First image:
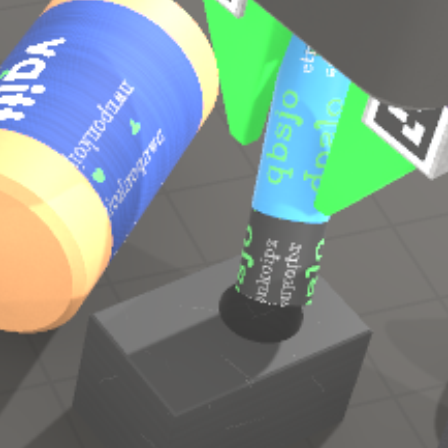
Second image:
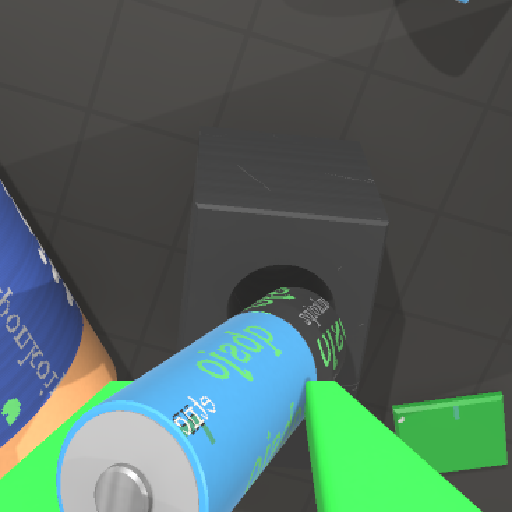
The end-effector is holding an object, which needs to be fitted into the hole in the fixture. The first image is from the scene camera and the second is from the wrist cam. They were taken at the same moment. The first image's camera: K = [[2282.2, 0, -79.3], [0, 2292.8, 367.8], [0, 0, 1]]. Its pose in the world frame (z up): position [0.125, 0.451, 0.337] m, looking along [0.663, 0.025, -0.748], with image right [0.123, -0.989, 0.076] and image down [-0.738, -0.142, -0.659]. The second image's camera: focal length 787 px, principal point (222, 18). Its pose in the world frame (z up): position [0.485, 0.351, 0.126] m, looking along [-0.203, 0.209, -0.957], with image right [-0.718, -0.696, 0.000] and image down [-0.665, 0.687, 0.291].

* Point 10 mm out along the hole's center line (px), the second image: (286, 359)
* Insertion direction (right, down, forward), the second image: [0.00, -0.29, 0.96]
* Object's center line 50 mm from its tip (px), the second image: (127, 493)
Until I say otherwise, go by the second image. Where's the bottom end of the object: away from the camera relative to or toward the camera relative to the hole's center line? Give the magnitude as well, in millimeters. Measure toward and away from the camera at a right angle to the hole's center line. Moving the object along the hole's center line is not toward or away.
0 mm
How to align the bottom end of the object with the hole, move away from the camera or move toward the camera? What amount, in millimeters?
0 mm
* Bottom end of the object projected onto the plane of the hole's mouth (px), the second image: (293, 312)
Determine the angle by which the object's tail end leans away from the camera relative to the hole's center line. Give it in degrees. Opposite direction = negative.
-27
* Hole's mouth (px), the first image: (260, 311)
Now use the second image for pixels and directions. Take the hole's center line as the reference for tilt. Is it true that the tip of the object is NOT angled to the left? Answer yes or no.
yes
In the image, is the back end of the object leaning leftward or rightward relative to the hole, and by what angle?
Leftward, 18°
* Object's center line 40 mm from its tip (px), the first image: (315, 84)
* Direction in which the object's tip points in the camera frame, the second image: [0.37, 0.12, 0.92]
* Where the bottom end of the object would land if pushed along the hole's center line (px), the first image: (267, 317)
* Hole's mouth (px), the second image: (281, 311)
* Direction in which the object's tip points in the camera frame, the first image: [-0.15, 0.95, 0.28]
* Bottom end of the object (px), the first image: (273, 296)
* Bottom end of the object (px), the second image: (296, 338)
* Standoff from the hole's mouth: 6 mm
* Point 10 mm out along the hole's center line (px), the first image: (271, 274)
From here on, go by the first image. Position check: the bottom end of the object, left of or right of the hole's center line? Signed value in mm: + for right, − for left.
+1
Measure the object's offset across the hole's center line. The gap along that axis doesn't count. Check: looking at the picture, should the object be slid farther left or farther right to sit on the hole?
Farther left
